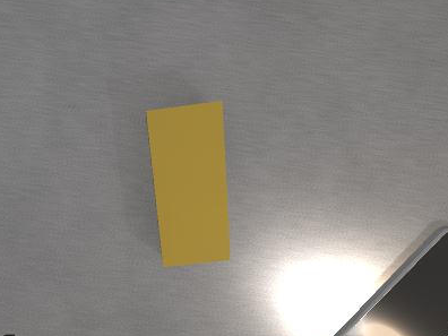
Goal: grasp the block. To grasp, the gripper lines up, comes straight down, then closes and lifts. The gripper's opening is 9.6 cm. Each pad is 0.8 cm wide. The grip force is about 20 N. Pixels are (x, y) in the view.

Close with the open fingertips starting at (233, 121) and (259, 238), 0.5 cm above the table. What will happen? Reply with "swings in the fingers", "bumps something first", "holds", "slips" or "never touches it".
never touches it
